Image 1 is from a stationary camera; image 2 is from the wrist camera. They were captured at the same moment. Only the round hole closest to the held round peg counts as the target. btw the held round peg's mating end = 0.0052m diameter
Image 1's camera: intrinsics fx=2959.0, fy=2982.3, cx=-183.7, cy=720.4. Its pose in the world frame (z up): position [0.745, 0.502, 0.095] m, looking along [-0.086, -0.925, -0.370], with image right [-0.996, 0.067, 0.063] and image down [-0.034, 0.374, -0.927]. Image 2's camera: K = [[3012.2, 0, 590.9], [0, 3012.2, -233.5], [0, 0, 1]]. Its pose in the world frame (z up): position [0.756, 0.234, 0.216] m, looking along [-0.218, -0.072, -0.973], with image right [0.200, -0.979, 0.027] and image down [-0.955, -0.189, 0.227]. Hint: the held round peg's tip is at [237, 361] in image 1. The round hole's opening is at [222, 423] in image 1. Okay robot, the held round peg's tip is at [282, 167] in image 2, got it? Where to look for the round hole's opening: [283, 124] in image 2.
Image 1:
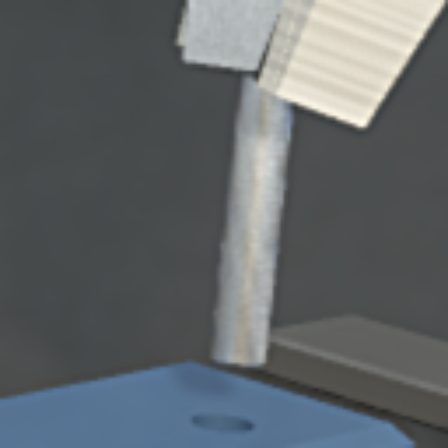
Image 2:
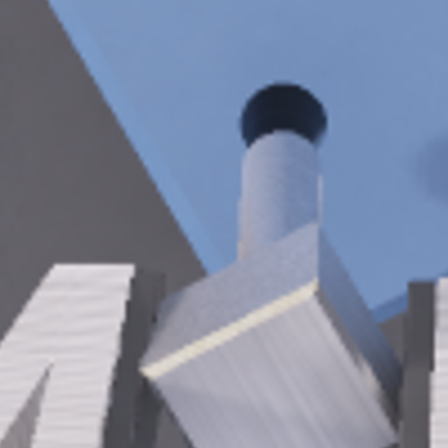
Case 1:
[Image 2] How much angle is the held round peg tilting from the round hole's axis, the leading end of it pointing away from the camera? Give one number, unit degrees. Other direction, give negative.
0
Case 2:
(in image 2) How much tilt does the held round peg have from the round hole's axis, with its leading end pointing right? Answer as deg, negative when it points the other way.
-4
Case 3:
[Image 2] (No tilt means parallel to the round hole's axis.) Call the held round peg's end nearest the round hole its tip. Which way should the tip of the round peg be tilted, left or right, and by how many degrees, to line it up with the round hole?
Right, 4 degrees
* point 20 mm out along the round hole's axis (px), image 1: [247, 212]
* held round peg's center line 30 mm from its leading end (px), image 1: [272, 34]
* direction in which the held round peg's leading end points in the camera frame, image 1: [-0.06, 0.95, 0.31]
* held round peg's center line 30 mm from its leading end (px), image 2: [278, 362]
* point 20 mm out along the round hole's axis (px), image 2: [260, 234]
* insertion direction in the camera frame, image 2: [-0.03, -0.23, 0.97]
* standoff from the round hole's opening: 6 mm
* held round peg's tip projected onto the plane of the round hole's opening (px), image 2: [288, 136]
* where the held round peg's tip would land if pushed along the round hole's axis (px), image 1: [230, 422]
